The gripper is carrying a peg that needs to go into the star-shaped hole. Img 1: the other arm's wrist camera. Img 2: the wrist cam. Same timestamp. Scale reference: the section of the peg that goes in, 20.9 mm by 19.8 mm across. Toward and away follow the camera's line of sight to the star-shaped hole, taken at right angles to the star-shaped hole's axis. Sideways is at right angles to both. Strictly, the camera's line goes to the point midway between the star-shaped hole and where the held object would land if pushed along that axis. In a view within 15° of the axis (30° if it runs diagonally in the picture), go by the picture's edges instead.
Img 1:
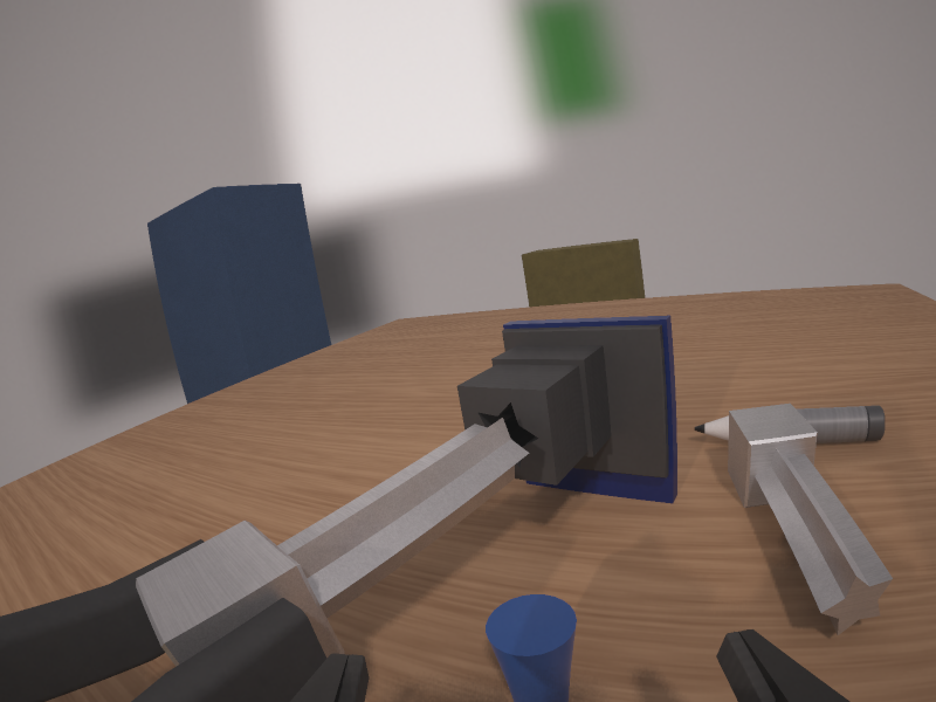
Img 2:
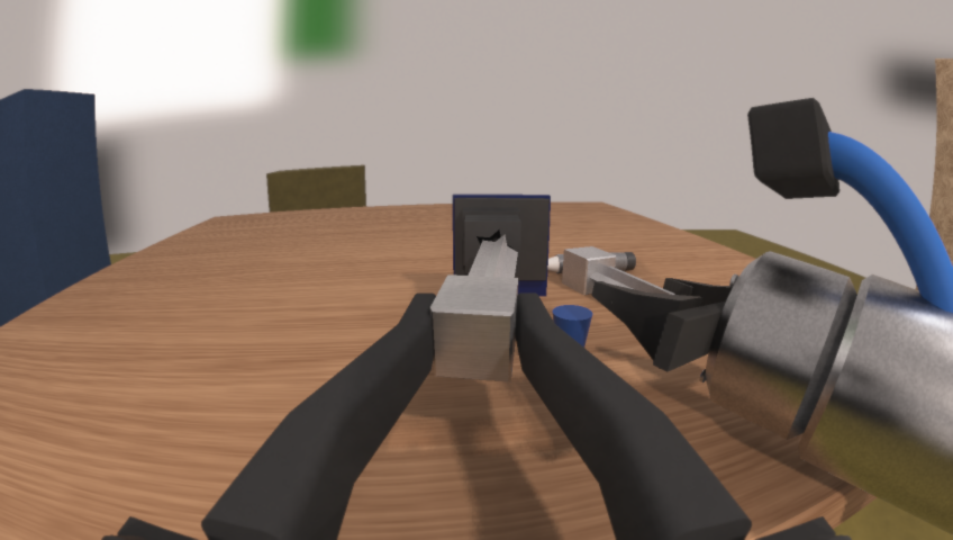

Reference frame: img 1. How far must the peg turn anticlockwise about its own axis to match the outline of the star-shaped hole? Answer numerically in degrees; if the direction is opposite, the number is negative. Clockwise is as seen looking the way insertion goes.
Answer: 0

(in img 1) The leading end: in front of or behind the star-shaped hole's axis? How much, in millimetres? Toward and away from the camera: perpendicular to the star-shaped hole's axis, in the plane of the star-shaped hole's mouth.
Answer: In front, 2.3 mm

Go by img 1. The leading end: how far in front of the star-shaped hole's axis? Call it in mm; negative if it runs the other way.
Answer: 2.3

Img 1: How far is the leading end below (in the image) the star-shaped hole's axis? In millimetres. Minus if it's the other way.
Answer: 1.9

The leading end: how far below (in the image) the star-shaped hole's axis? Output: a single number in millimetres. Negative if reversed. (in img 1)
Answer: 1.9

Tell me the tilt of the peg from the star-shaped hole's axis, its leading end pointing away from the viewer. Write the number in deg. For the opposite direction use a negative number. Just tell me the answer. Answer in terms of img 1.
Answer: -9

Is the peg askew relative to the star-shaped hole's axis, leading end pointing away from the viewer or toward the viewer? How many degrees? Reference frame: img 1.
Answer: Toward, 9 degrees
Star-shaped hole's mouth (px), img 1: (505, 434)
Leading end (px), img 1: (500, 446)
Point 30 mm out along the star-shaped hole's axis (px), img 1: (448, 478)
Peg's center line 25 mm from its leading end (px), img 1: (442, 488)
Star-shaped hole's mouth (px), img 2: (492, 248)
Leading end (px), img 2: (498, 251)
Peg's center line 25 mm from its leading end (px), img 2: (494, 266)
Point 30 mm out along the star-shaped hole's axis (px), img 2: (494, 262)
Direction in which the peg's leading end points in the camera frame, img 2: [0.13, -0.35, 0.93]
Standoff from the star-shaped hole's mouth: 7.9 mm
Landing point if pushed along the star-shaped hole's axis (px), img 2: (497, 248)
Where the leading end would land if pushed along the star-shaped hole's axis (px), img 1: (513, 436)
